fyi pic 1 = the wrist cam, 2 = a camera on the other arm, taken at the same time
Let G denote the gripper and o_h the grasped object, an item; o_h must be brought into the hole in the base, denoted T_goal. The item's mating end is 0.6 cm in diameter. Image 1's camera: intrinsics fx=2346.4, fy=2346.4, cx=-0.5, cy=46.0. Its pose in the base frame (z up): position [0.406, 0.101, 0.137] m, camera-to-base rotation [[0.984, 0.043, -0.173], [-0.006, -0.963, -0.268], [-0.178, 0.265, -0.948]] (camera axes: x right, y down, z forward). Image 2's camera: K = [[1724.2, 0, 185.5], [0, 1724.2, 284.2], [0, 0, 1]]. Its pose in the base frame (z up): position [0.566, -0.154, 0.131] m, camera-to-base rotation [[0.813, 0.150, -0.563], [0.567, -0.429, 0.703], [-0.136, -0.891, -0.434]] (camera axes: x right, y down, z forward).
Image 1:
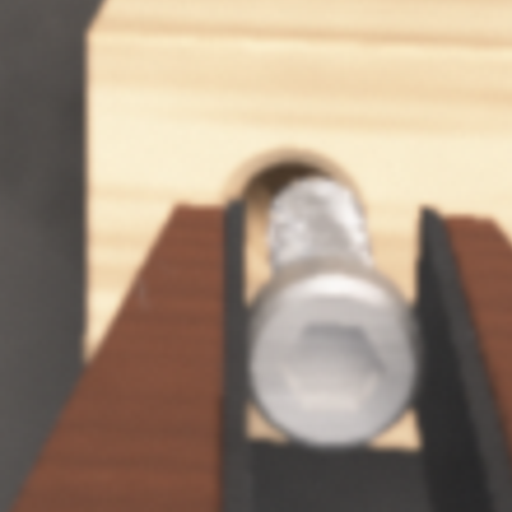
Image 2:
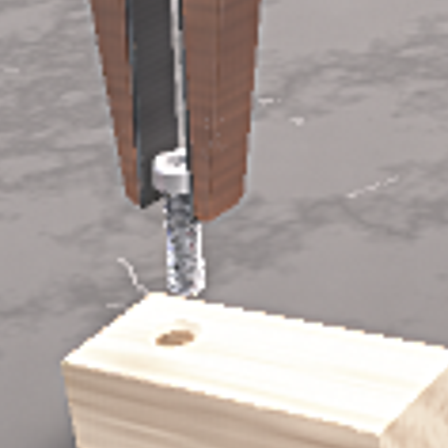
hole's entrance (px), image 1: [290, 220]
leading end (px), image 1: [316, 224]
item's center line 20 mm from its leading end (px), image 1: [329, 343]
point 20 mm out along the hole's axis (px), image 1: [268, 341]
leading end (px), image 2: [186, 287]
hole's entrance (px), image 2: [174, 332]
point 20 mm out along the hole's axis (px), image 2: [158, 227]
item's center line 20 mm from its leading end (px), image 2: [180, 179]
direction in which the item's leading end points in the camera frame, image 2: [0.05, 0.89, 0.45]
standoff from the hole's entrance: 7.9 mm
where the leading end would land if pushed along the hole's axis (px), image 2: [192, 327]
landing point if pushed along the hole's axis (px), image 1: [323, 182]
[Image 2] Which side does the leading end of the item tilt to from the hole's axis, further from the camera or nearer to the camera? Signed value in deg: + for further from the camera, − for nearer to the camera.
1
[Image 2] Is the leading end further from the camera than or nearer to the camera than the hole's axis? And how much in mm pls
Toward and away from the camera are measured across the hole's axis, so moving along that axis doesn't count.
further, 0.8 mm
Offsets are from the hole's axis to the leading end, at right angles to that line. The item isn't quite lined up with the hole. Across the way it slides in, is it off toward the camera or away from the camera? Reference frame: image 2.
away
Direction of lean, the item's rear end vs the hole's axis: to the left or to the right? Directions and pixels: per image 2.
right
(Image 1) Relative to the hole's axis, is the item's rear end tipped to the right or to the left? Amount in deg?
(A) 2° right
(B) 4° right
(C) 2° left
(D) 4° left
B
